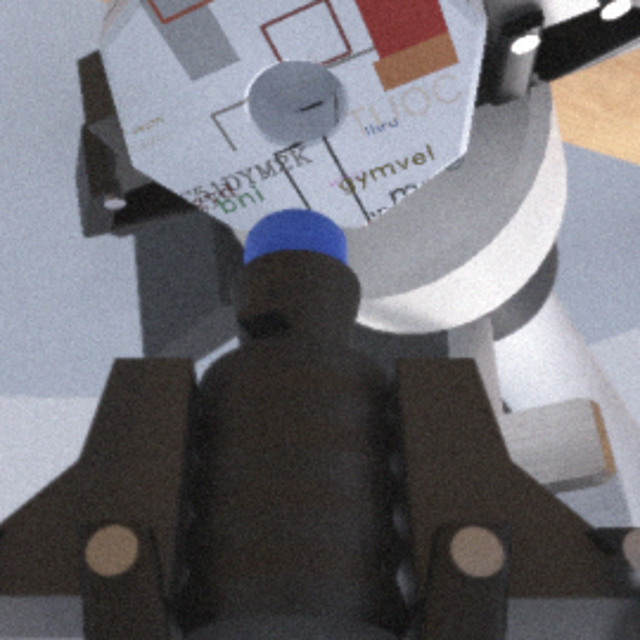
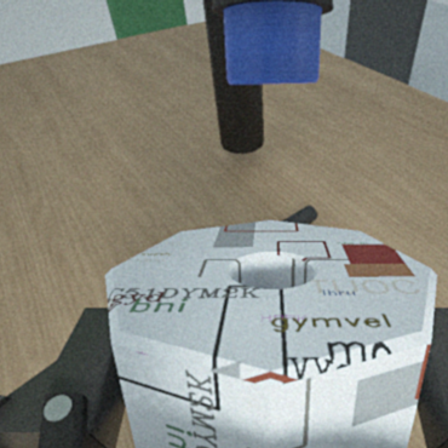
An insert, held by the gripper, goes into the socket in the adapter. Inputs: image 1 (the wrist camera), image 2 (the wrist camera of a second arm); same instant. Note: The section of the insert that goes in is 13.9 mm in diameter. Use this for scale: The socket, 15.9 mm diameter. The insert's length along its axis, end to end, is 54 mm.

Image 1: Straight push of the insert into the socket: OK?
Yes. It's lined up and straight, so push it straight in.
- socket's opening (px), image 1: [296, 105]
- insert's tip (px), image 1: [296, 243]
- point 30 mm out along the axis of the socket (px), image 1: [297, 240]
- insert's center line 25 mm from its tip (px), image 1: [294, 396]
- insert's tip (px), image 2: [272, 83]
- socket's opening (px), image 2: [272, 268]
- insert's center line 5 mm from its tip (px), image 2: [272, 45]
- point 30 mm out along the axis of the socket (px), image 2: [273, 90]
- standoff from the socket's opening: 31 mm
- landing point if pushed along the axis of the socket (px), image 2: [272, 268]
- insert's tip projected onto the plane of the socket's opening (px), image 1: [295, 104]
